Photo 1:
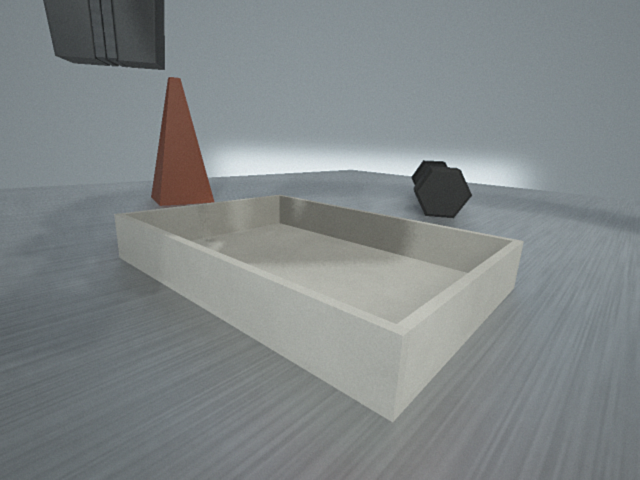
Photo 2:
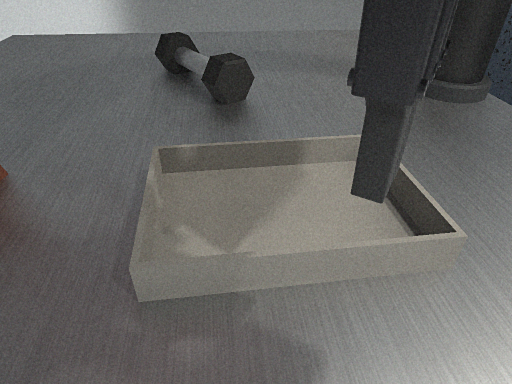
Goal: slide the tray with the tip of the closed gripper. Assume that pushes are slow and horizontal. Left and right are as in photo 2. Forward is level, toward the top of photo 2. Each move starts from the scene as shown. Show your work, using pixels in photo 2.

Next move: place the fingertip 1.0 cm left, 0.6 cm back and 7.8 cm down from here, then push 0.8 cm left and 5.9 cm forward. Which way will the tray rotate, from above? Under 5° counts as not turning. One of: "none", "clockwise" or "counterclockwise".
Center of mass: (282, 205)
Path: (322, 327) to (293, 239)
Looking along the push, its line passes 0.1 cm left of the center of mass.
That leaves almost no lever to turn it.
Answer: none

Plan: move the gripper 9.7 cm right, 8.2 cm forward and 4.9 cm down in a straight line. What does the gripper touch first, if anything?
Path of the gripper's tip: (375, 181) to (478, 172)
Height above the table: 8.9 cm to 4.0 cm
Nothing is in the way.
Answer: Nothing

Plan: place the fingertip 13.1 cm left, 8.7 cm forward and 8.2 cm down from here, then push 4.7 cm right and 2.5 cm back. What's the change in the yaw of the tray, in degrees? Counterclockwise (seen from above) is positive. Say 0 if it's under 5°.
Center of mass: (282, 205)
Path: (125, 208) to (188, 233)
Looking along the push, its line passes 5.3 cm right of the center of mass.
Pushing on the right turns it counterclockwise.
Answer: 12

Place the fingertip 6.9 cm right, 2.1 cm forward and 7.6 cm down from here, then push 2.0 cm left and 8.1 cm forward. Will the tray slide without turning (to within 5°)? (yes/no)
Center of mass: (282, 205)
Path: (464, 279) to (382, 190)
Looking along the push, its line passes 7.2 cm right of the center of mass.
Pushing on the right turns it counterclockwise.
Answer: no
